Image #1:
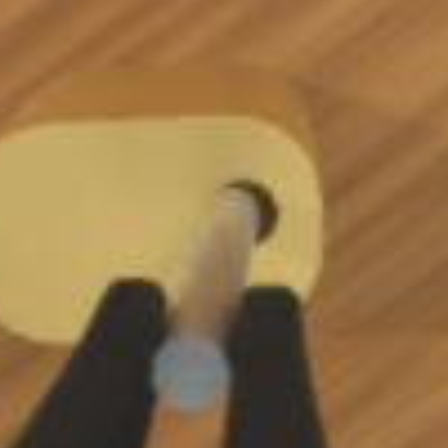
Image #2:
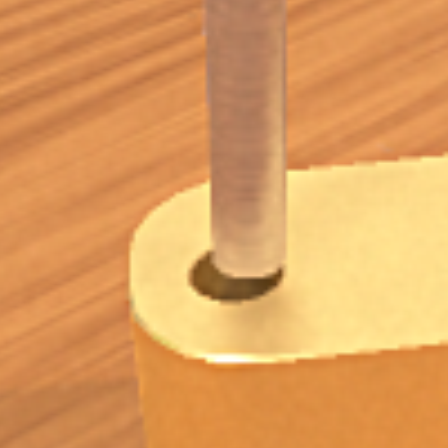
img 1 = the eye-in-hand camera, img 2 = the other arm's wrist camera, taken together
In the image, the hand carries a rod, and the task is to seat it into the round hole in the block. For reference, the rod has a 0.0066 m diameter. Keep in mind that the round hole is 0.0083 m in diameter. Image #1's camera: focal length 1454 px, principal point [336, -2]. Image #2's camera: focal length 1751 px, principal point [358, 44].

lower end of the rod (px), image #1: [232, 214]
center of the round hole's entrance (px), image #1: [243, 214]
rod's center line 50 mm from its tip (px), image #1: [191, 366]
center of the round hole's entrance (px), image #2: [236, 271]
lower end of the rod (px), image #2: [249, 255]
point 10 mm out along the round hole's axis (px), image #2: [228, 178]
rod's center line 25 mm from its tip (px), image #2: [245, 9]
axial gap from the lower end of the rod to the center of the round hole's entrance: 2.2 mm
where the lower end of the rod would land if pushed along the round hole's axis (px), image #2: [251, 274]
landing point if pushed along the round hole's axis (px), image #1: [232, 209]

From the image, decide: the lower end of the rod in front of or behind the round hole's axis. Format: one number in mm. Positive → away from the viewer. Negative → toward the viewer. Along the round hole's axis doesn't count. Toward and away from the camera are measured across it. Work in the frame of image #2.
-0.7

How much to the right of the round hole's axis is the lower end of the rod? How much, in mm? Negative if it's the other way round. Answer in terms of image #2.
1.3

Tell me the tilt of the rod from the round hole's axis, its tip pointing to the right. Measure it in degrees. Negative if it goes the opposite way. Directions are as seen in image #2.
-3

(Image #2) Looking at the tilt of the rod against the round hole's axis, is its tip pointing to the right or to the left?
left
